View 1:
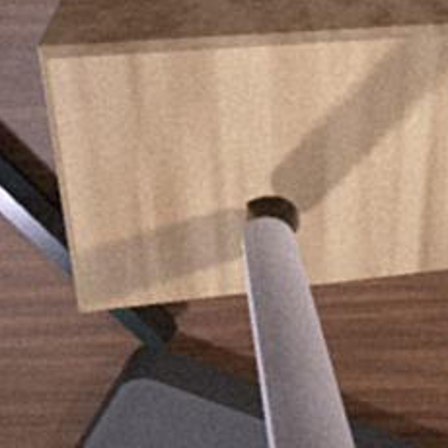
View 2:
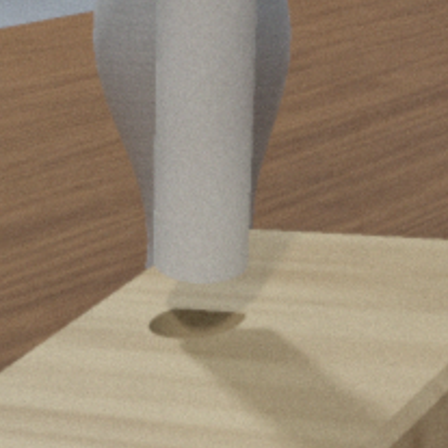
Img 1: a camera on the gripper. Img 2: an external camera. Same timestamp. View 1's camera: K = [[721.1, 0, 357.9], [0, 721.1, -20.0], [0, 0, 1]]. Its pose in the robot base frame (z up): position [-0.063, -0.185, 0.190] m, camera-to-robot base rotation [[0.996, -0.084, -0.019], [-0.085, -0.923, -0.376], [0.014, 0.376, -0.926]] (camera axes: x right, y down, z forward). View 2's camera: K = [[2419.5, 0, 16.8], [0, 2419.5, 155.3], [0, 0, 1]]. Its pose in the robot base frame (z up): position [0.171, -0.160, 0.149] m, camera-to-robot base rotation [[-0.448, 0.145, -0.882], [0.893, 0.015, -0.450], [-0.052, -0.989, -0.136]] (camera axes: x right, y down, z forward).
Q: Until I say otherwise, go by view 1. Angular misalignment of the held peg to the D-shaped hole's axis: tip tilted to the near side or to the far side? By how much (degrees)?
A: 11° to the far side

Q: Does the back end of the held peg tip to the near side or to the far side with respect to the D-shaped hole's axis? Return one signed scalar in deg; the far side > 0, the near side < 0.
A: -11

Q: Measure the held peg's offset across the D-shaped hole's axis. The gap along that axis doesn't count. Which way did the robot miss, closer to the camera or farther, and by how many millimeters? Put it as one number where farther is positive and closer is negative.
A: -1 mm

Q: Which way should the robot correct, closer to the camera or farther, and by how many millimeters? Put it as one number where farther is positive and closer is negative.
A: +1 mm

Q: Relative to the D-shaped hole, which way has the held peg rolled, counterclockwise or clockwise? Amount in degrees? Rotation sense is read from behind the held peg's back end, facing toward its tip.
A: 1° counterclockwise

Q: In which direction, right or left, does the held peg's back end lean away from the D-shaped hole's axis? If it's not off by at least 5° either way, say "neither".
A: neither

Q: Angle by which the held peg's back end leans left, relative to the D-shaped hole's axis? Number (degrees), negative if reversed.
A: -4
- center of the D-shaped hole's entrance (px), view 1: (266, 222)
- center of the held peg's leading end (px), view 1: (262, 248)
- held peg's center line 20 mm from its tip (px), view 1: (278, 329)
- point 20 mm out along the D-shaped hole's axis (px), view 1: (275, 316)
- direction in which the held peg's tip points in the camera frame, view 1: [-0.23, -0.19, 0.95]
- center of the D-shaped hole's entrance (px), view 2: (197, 320)
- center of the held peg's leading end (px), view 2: (200, 261)
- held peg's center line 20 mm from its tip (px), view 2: (204, 102)
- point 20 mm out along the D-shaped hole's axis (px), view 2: (176, 157)
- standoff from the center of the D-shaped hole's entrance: 7 mm
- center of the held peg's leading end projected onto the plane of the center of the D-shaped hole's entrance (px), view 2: (207, 317)
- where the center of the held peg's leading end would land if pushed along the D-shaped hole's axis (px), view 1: (260, 219)

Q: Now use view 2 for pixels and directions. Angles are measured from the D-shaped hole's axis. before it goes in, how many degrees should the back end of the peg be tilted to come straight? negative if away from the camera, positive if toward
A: -8°

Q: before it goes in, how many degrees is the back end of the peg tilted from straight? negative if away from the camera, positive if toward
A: +8°
